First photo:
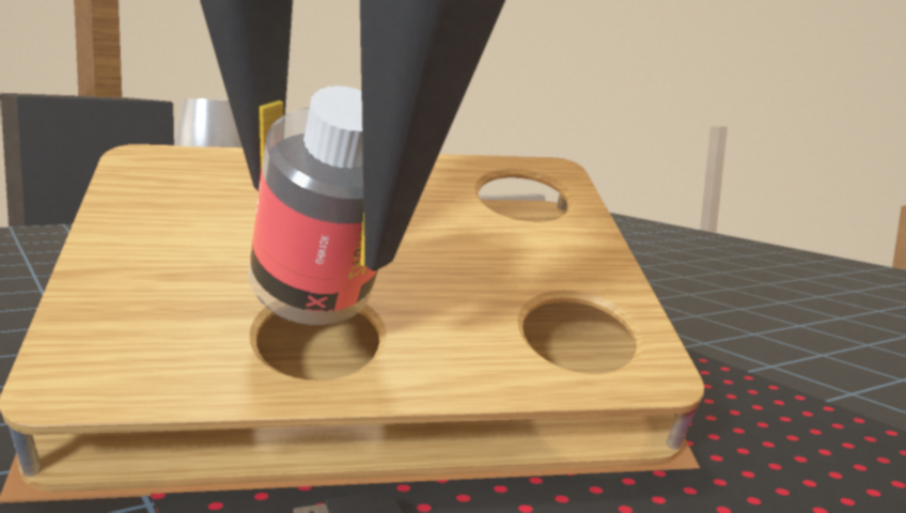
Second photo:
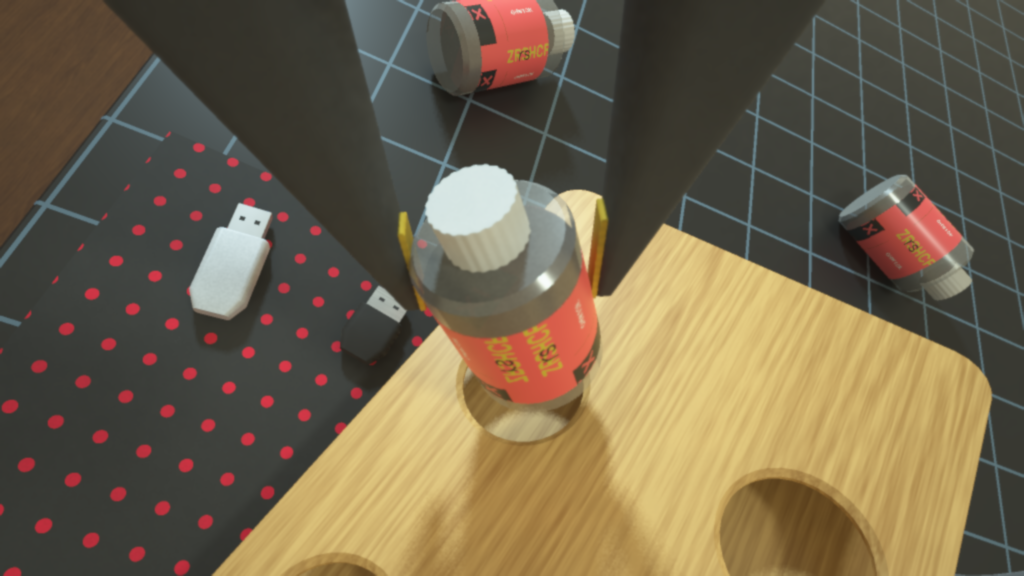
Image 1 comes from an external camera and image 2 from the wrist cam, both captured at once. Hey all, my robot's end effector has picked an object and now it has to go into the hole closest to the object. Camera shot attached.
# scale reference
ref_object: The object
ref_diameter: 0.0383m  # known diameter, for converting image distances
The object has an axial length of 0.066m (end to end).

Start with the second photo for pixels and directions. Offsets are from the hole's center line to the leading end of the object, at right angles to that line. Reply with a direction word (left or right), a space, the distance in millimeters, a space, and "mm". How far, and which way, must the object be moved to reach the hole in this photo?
left 5.0 mm

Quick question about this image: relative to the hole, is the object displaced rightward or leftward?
It's displaced rightward.

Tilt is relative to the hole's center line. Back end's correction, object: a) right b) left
a

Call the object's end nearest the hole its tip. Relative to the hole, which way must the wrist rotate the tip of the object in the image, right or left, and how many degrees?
Left, 12.2 degrees

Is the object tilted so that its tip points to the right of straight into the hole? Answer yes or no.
yes
